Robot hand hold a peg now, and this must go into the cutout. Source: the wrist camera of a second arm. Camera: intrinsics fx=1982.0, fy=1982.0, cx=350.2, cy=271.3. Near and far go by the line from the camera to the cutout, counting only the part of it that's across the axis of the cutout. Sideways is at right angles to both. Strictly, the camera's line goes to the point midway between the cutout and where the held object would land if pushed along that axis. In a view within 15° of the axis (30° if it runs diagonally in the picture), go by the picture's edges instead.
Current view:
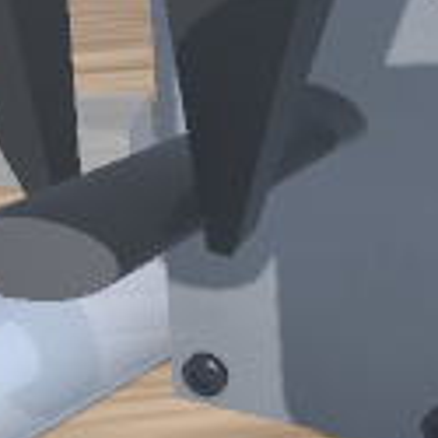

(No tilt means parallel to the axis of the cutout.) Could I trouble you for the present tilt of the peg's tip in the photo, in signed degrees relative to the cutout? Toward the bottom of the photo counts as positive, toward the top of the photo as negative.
+4°
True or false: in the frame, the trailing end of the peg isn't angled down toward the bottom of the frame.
True
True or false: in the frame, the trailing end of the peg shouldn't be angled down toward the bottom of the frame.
False
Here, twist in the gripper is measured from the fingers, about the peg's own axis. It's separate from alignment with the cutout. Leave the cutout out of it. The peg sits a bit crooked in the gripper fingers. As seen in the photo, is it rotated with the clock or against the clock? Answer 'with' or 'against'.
against
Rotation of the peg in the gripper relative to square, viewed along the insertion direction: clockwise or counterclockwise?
Counterclockwise
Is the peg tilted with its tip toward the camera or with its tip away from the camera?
It's tilted 22° with its tip away from the camera.
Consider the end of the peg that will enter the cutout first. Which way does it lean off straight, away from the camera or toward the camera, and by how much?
Away from the camera, 22°
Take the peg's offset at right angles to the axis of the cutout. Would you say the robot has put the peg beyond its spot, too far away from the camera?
No
